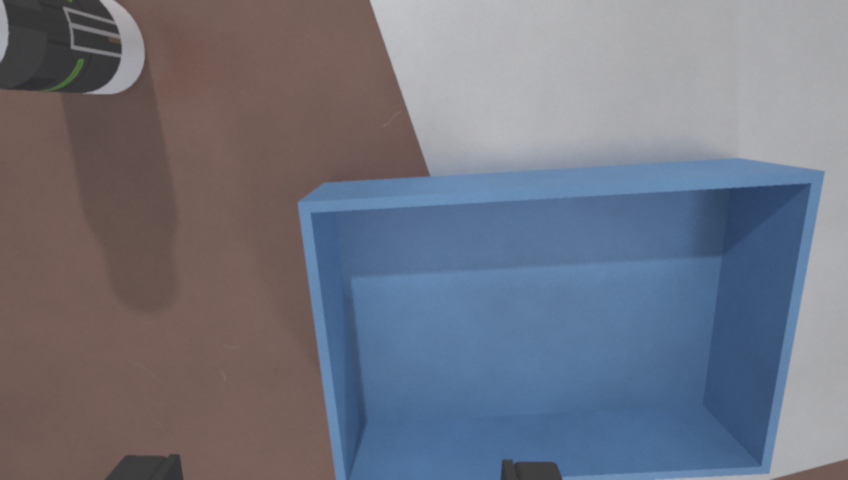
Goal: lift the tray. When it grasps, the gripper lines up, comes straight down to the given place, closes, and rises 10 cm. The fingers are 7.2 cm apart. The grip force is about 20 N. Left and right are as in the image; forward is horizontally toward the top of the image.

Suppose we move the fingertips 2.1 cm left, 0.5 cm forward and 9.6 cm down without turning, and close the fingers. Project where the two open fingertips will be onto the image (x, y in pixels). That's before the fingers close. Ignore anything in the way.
[247, 293] and [415, 296]

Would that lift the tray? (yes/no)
yes

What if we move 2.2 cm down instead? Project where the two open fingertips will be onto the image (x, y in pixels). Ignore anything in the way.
[225, 412] and [486, 417]

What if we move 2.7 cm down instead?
[231, 403] and [484, 407]
